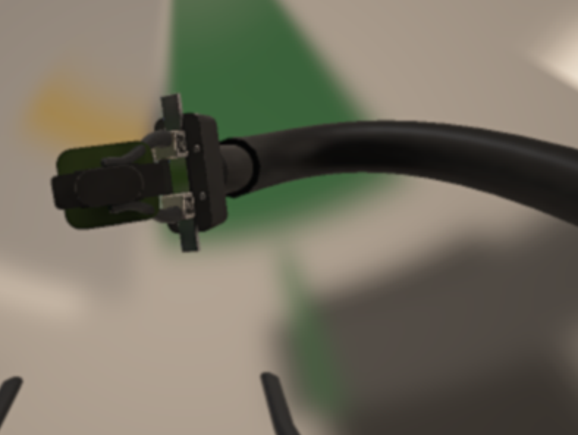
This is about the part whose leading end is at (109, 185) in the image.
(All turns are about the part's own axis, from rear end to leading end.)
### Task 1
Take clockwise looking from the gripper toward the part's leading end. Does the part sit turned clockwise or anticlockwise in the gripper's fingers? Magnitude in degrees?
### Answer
0°

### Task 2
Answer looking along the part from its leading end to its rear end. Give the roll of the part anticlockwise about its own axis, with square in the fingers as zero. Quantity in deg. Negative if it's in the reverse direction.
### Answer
0
